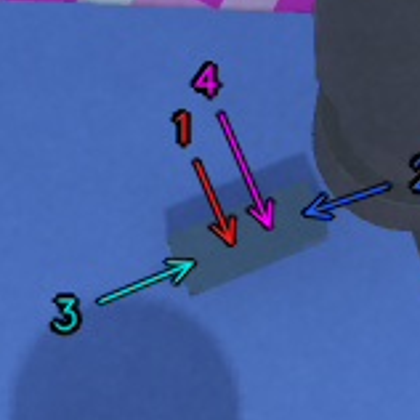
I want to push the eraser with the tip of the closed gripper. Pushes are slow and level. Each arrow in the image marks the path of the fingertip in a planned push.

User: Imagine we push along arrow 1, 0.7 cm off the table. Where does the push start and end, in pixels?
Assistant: From (196, 161) to (230, 242)

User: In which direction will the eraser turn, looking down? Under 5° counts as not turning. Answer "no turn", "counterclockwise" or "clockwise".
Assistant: counterclockwise
